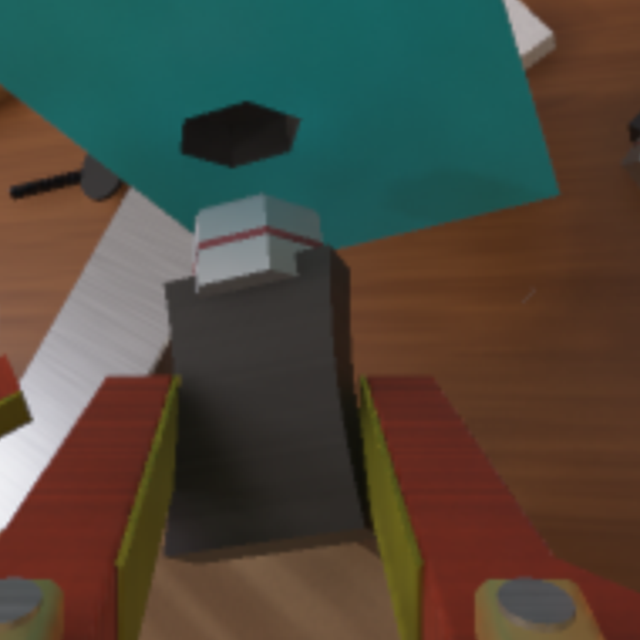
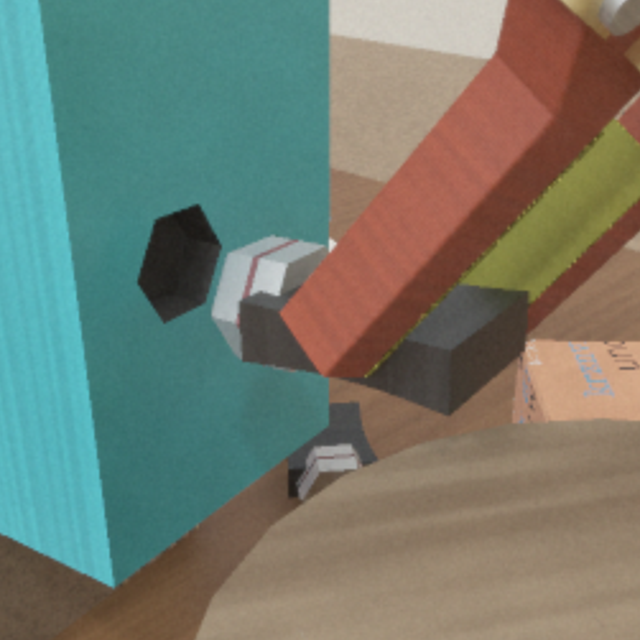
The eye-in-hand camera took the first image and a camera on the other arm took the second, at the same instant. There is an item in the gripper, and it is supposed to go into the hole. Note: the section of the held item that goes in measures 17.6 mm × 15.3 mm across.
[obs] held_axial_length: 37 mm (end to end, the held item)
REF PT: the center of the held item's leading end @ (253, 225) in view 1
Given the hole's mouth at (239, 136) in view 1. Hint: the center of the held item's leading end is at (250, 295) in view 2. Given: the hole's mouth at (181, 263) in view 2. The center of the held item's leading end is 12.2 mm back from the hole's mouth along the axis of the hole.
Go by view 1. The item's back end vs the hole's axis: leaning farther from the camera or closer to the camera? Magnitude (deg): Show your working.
If it were straight, the item would be seen about 66° from end-on
It's seen about 64° from end-on
Its back end leans 66 - 64 = 2° closer to the camera, so its tip points farther from the camera
So: Closer, 2 degrees
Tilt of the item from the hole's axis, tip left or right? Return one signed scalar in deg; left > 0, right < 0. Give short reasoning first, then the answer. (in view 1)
Tip at (253, 225)
30 mm back along its center line: (270, 476)
If it were straight, that would be at (276, 477)
The difference has a component of 5.6 px left
At about 9.17 px/mm, that's 5.6 / 9.17 = 0.6 mm
Its back end leans asin(0.6 / 30) = 1° that way, so its tip points right
So: -1
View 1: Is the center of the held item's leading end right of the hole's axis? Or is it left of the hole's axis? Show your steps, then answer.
Tip at (253, 225), hole at (239, 136)
Gap along the axis ≈ 12.2 mm
Pushed straight in, it lands at (246, 143)
Its miss has a component of 6.8 px right
Scale that way ≈ 7.33 px/mm
Offset = 6.8 / 7.33 = 0.9 mm
So: Right
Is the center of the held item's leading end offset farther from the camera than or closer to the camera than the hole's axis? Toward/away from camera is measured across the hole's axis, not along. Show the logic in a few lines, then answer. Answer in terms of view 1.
View 1: tip at (253, 225), hole at (239, 136)
View 2: tip at (250, 295), hole at (181, 263)
Let g be the gap along the axis, d the offset away from view 1's camera, and s the offset to the right in view 1
s ≈ 0.9 mm
In view 1 it looks 11.6 mm out along the axis: 0.87 g + 0.5 d = 11.6
In view 2 it looks 1.9 mm across the axis (down is positive): 0.99 d - 0.1 s = 1.9
Solving: g = 12.2 mm, d = 2.0 mm
So: Farther
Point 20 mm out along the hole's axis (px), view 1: (251, 277)
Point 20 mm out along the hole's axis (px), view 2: (295, 293)
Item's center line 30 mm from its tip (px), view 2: (441, 339)
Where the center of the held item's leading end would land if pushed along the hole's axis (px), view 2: (183, 277)
